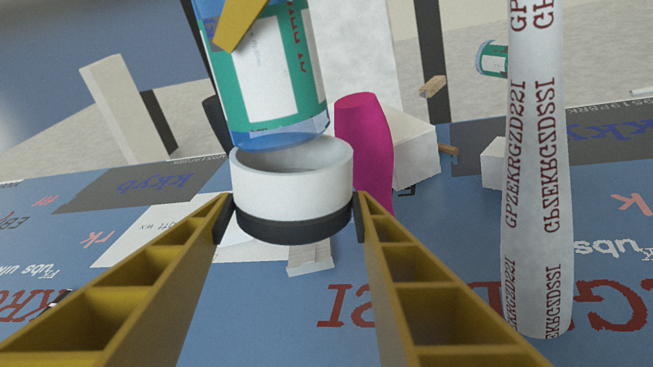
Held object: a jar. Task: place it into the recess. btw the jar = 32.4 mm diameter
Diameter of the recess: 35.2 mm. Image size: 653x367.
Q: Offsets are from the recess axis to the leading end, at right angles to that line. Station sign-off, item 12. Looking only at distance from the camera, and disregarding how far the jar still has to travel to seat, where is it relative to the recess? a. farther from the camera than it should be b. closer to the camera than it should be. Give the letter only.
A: a
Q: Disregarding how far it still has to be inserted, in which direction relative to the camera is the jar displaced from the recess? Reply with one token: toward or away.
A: away
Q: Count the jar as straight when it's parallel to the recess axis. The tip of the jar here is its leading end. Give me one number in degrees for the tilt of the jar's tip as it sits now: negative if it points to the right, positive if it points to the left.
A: -10°
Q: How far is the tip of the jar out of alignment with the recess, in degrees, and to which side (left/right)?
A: 10 degrees, right
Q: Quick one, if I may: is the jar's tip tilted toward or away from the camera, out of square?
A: Toward
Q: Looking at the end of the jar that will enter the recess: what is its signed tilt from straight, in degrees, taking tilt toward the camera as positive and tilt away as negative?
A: 2°
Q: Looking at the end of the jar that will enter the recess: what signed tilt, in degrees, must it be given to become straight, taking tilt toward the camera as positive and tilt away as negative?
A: -2°
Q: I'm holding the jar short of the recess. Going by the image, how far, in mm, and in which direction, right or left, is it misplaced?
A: 2.5 mm, left
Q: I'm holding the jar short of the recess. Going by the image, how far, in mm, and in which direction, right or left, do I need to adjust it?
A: 2.5 mm, right
